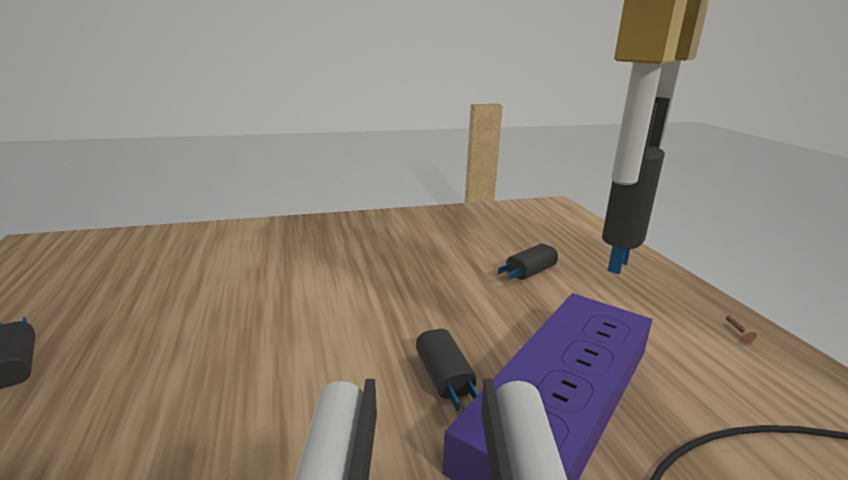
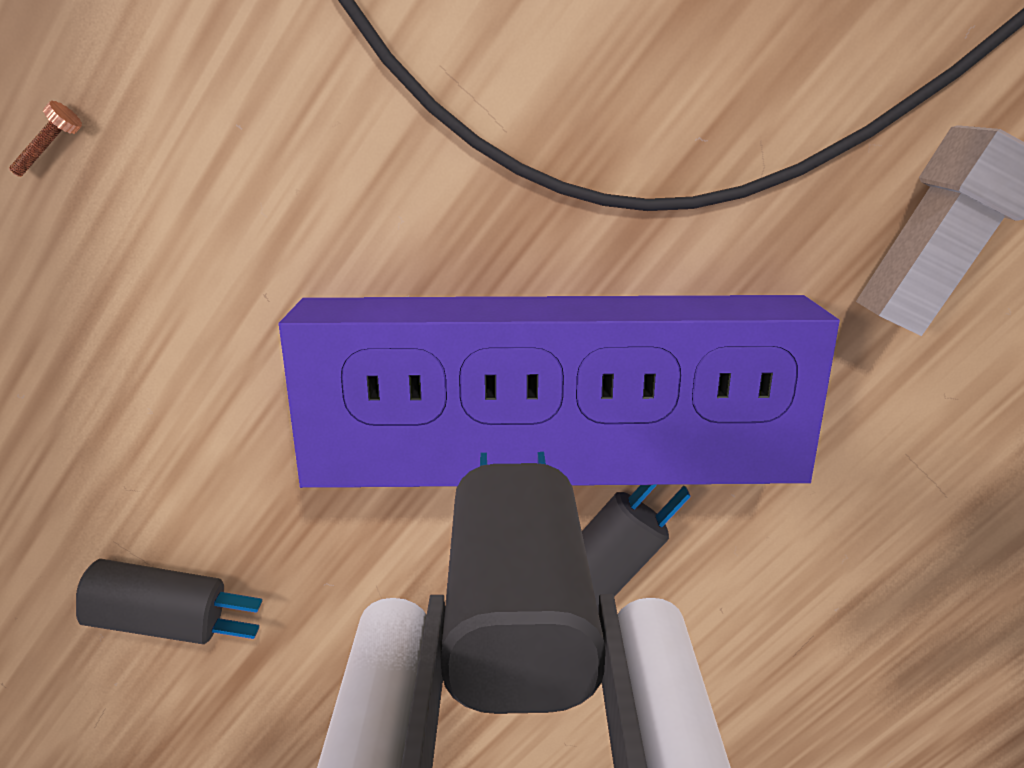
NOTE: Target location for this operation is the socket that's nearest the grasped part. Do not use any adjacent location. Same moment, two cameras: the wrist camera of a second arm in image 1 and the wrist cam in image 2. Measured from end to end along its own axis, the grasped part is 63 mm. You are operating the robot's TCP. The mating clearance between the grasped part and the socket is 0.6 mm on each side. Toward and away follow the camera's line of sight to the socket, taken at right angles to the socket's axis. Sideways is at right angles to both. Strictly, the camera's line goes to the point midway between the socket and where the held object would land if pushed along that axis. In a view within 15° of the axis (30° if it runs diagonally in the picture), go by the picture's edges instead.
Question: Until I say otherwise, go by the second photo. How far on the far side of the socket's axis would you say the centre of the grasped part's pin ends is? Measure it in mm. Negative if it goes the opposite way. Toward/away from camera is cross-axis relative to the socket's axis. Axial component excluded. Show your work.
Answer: The second photo: leading end at (512, 463), socket at (511, 387)
The first photo: leading end at (617, 268), socket at (587, 357)
Let g be the gap along the axis, d the offset away from the second photo's camera, and s the offset to the right in the second photo
s ≈ -0.3 mm
In the second photo it looks 17.3 mm out along the axis: 0.38 g + 0.92 d = 17.3
In the first photo it looks 48.6 mm out along the axis: 0.82 g + 0.11 d - 0.56 s = 48.6
Solving: g = 59.9 mm, d = -5.9 mm
=> -5.9

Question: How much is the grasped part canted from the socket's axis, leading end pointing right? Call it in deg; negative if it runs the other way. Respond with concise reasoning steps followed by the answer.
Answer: Leading end at (512, 463)
50 mm back along its center line: (520, 611)
If it were straight, that would be at (515, 612)
The difference has a component of 4.7 px right
At about 6.19 px/mm, that's 4.7 / 6.19 = 0.8 mm
Its back end leans asin(0.8 / 50) = 1° that way, so its leading end points left
=> -1
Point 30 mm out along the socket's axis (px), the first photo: (596, 312)
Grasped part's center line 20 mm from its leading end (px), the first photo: (624, 233)
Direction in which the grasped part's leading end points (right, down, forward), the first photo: [-0.02, 0.91, 0.42]
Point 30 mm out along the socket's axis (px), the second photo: (512, 430)
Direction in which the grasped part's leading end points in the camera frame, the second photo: [-0.03, -0.38, 0.92]
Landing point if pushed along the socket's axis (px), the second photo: (509, 368)
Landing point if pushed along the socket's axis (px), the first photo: (598, 360)

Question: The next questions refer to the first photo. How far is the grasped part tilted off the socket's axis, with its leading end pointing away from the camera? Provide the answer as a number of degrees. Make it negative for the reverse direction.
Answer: 1

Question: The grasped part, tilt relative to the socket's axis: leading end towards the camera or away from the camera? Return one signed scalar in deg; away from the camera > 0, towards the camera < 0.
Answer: 1
